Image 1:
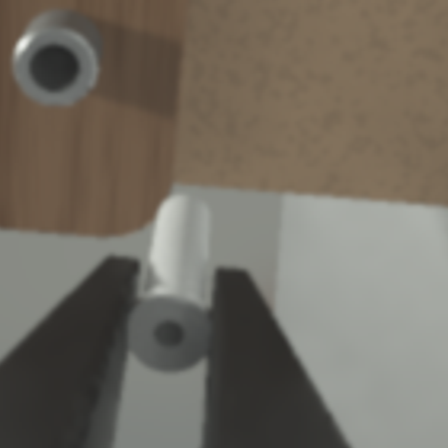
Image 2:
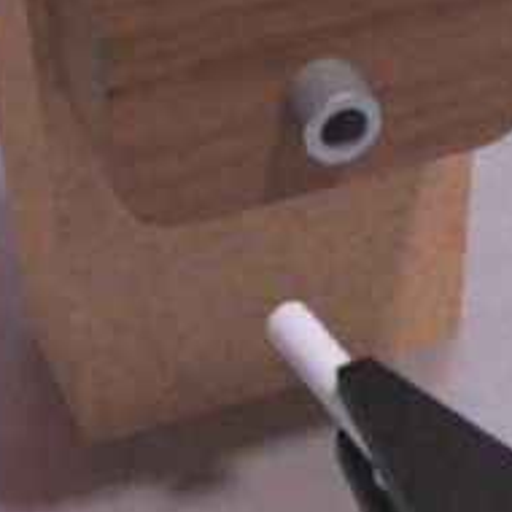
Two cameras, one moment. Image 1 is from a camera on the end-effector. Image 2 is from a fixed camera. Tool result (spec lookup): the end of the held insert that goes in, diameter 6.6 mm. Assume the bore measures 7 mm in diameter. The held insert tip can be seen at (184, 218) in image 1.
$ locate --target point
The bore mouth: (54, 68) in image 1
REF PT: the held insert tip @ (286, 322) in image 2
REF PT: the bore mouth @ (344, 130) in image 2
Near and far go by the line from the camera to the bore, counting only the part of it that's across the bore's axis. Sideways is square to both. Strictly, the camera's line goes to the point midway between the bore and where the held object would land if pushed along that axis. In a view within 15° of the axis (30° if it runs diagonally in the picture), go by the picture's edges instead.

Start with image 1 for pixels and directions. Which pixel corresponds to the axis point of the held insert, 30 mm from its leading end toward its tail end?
(170, 323)
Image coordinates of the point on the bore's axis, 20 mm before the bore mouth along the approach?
(31, 129)
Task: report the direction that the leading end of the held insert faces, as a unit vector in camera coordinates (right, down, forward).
[-0.04, -0.36, 0.93]
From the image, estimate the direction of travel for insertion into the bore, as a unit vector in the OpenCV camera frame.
[-0.06, -0.48, 0.87]
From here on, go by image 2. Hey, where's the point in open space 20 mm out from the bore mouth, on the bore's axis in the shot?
(405, 223)
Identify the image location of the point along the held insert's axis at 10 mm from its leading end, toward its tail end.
(323, 365)
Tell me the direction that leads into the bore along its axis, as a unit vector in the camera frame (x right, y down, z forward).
[-0.43, -0.76, 0.49]
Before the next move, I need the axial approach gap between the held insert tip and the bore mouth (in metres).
0.0128 m
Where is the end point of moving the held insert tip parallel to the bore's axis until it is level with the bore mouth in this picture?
(252, 262)
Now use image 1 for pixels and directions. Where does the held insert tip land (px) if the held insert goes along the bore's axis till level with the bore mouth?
(186, 174)
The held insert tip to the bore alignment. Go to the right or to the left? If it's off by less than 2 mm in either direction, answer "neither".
left
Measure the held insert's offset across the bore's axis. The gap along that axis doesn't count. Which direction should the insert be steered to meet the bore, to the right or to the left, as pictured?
It should be steered to the left.
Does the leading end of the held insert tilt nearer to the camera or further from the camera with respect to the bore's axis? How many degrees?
further, 7.2°
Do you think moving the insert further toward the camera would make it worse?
No
